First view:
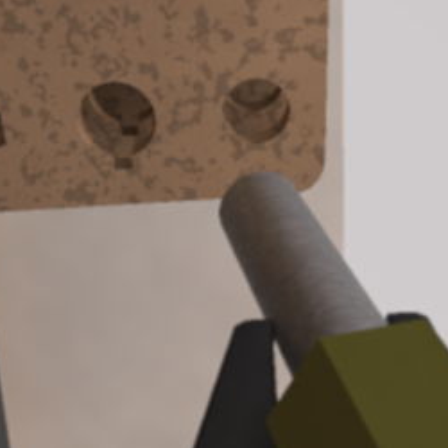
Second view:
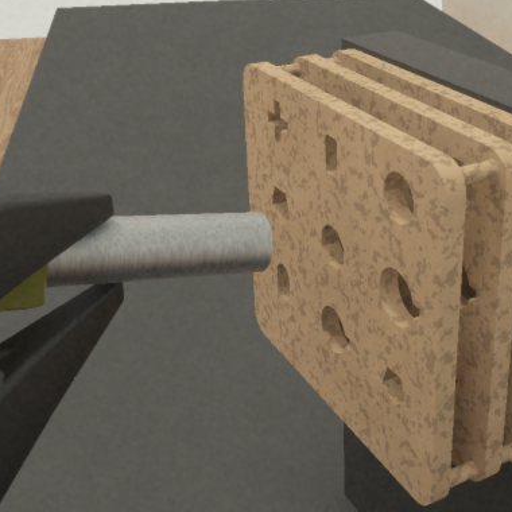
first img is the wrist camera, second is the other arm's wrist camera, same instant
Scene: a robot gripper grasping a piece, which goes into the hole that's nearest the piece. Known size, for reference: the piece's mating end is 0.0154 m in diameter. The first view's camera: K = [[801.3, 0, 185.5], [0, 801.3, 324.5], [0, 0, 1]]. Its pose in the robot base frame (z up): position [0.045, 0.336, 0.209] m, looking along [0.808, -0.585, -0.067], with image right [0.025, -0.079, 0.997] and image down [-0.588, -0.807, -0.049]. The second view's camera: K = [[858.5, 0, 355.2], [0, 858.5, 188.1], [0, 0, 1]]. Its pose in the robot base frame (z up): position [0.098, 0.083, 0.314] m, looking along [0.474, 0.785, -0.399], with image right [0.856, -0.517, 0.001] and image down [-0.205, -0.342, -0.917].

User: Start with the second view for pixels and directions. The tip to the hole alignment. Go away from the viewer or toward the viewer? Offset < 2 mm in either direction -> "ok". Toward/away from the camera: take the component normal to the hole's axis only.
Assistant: ok

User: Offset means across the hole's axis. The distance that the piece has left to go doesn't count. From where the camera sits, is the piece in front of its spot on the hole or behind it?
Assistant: in front

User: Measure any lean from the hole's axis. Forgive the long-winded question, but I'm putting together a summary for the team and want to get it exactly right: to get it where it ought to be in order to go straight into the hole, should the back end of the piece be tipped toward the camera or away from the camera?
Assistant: Away

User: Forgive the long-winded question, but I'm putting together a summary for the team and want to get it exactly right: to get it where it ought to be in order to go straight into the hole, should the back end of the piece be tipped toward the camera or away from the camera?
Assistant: Away

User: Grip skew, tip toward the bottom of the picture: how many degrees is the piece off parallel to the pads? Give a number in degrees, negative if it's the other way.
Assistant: 12

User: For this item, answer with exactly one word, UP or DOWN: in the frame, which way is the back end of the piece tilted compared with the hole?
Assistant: UP

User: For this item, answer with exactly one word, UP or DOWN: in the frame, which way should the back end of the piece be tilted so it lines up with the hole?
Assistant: DOWN
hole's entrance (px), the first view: [255, 111]
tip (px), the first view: [259, 209]
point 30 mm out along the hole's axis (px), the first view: [262, 167]
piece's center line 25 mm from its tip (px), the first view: [298, 278]
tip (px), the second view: [259, 242]
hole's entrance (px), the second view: [398, 198]
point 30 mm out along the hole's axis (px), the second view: [304, 222]
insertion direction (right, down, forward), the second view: [0.86, -0.21, 0.47]
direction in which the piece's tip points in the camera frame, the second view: [0.84, -0.01, 0.55]
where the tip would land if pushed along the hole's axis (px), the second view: [401, 205]
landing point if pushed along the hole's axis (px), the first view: [249, 119]

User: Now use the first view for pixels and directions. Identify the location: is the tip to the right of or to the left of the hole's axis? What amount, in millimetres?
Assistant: 1.6 mm left

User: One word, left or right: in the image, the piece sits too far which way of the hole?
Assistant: left
